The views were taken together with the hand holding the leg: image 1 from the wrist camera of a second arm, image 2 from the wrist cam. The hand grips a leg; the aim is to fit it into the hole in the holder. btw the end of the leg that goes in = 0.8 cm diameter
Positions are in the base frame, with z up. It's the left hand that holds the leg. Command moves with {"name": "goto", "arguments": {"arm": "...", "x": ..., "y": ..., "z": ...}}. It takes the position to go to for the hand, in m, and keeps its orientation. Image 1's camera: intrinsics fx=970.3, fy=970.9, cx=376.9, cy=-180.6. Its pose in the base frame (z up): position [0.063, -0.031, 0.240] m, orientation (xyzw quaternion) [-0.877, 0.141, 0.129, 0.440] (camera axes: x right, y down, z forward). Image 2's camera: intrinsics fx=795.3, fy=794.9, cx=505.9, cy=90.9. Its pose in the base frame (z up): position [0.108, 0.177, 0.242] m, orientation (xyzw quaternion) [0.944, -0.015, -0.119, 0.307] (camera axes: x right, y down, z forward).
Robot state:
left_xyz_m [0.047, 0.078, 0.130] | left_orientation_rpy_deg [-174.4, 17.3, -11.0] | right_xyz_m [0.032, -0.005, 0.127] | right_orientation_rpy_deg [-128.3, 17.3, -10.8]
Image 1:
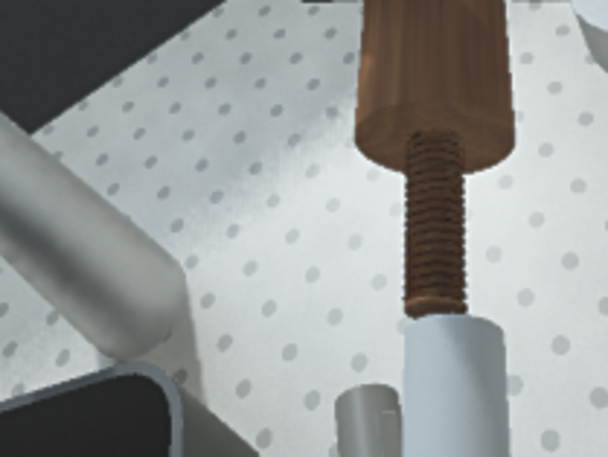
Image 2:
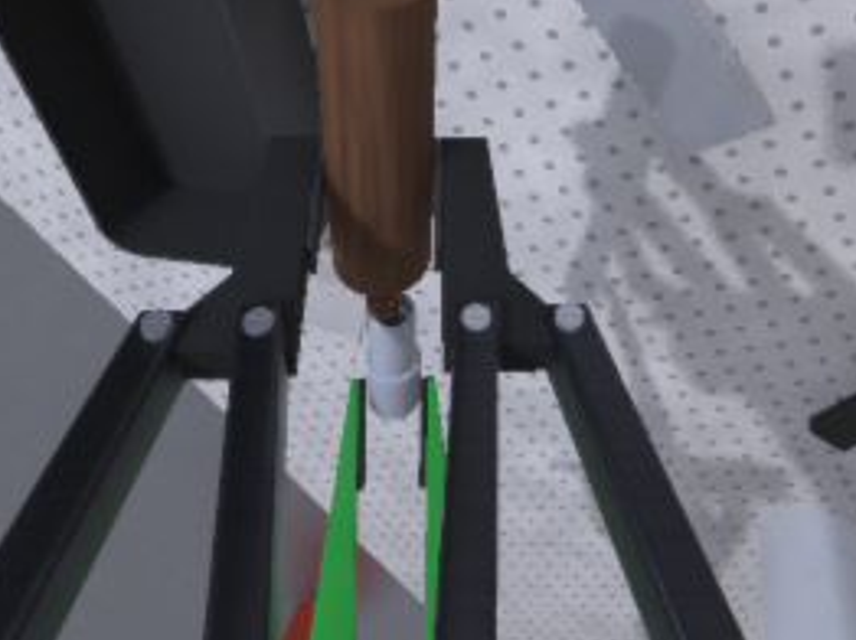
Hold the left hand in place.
{"name": "goto", "arguments": {"arm": "left", "x": 0.047, "y": 0.078, "z": 0.130}}
